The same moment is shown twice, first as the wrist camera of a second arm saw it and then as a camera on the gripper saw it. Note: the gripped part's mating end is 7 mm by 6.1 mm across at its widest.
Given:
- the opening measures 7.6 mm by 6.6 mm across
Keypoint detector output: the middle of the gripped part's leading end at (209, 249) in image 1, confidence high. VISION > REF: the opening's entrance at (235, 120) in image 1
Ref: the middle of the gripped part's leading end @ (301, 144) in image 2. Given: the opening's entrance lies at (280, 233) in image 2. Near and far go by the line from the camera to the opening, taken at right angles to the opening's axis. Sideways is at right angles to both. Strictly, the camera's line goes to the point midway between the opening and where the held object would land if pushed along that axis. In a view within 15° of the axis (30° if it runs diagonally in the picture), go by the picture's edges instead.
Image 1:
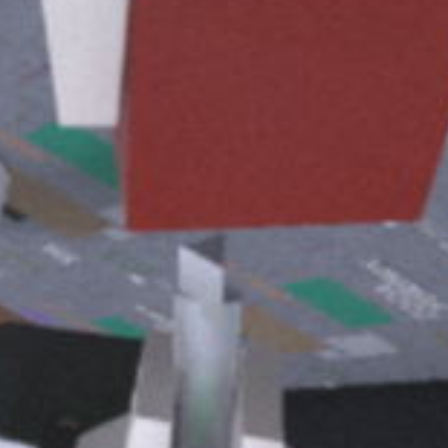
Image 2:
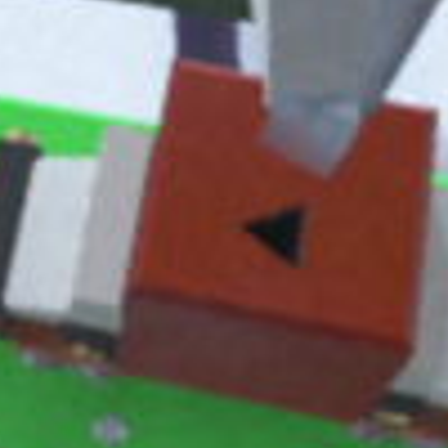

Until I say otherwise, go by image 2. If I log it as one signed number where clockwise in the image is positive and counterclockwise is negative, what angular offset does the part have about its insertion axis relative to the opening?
-13°
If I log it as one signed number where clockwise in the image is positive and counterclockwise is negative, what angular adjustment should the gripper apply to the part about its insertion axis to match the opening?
13°
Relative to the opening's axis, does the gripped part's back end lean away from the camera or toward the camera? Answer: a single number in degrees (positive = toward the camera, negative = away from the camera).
-1
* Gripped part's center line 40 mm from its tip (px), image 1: (203, 413)
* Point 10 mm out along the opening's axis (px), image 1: (227, 180)
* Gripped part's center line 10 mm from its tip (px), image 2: (324, 97)
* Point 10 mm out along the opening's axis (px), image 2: (294, 199)
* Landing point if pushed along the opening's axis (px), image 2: (268, 229)
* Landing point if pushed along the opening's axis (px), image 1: (224, 122)
